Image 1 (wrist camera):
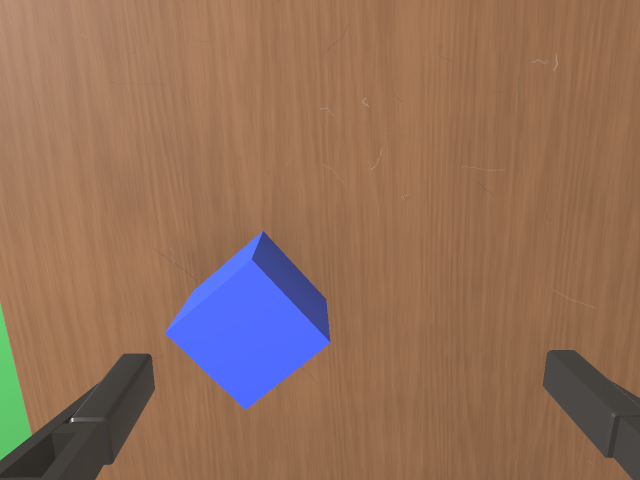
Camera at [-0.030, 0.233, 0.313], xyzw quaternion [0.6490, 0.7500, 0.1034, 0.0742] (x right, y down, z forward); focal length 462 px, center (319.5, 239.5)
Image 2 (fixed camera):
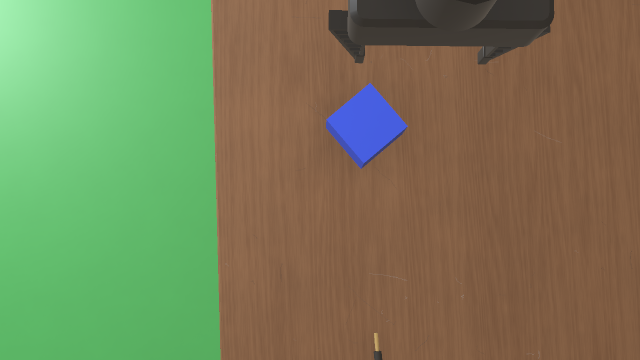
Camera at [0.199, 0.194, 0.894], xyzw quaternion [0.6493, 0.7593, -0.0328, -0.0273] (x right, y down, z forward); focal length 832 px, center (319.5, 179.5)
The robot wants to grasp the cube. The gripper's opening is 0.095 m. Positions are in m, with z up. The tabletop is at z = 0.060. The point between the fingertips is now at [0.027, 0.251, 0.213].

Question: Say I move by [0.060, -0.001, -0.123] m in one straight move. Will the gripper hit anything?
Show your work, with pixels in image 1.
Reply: Path of the gripper's tip: [350, 370] to [309, 349]
Height above the table: 0.153 m to 0.030 m
After 0.110 m, a finger hits the cube at [210, 344].
Answer: Yes

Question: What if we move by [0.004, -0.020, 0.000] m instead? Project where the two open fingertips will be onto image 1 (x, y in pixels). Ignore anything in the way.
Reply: [68, 376] and [460, 373]

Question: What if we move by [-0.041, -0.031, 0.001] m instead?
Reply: [15, 186] and [458, 186]
